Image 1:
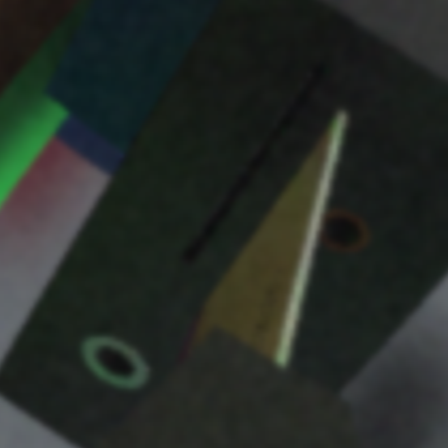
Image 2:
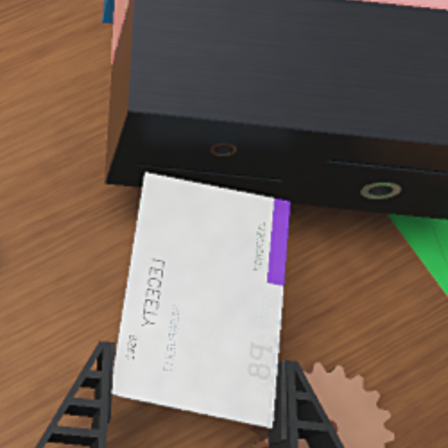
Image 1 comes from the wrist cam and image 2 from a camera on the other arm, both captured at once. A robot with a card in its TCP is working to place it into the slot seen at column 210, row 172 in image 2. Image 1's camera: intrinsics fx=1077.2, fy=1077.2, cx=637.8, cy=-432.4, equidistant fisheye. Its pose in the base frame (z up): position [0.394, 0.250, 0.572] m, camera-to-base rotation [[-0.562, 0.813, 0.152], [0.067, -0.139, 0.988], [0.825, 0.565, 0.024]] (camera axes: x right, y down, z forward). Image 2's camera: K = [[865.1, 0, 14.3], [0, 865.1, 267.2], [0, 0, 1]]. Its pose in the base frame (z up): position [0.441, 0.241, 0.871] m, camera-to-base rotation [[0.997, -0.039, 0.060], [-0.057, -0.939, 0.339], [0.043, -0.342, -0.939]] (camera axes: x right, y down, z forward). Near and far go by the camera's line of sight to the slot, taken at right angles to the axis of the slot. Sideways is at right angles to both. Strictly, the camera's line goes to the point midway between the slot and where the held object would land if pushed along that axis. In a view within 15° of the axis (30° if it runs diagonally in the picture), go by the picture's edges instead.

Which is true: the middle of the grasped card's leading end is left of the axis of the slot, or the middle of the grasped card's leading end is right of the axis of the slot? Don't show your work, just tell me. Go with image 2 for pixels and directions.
Right
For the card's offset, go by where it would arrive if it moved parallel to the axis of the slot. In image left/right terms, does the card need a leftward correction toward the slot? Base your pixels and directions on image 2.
Yes
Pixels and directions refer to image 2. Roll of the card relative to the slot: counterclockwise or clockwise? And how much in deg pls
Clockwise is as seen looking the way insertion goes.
0.0 deg
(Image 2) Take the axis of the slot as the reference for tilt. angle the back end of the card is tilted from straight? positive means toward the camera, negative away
+5.5°
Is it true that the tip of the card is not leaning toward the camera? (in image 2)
Yes
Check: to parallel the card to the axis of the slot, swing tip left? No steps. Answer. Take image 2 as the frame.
Yes
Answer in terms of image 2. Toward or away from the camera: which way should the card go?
Away from the camera
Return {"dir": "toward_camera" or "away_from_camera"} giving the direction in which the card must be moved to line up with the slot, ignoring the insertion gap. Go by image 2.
{"dir": "away_from_camera"}
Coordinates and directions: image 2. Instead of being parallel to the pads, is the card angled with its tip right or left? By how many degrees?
6.2 deg right
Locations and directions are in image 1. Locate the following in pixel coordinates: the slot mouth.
(248, 172)
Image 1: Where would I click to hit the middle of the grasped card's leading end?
(263, 227)
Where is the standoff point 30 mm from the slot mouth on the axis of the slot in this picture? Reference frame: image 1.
(189, 273)
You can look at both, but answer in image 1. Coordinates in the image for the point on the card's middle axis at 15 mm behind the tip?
(246, 277)
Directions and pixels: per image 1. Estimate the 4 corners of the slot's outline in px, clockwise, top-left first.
(316, 68), (323, 72), (190, 261), (184, 257)
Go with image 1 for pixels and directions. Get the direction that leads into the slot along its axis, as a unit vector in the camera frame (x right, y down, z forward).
[-0.02, -0.01, 1.00]
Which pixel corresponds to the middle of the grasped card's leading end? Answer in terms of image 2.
(217, 187)
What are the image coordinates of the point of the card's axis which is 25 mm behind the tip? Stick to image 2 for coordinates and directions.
(210, 247)
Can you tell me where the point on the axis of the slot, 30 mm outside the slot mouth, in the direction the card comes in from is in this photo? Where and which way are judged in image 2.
(208, 245)
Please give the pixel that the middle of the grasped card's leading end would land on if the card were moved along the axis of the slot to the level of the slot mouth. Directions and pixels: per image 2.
(217, 165)
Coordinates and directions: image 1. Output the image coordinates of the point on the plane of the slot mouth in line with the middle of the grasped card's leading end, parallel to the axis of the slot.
(278, 197)
